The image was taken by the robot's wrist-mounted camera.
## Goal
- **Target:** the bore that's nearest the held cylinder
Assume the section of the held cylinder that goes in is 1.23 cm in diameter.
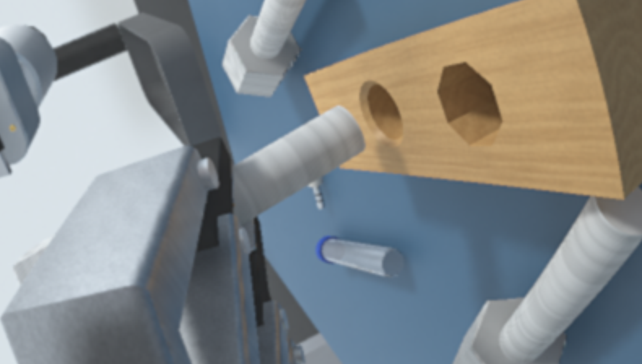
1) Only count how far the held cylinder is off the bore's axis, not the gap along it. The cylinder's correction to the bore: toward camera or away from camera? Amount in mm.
Toward camera, 1.7 mm.

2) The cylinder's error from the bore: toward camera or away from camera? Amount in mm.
Away from camera, 1.7 mm.

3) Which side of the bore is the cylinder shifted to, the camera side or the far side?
The far side, 1.7 mm.

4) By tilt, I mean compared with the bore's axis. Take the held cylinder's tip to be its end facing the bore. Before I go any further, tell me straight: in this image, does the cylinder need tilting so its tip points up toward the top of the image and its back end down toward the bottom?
No

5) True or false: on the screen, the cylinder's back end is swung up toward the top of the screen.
False

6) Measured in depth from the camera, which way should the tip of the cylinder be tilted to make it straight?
Away from the camera

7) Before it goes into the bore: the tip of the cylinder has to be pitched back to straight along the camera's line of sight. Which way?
Away from the lens

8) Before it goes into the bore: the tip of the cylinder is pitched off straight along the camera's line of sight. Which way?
Toward the lens
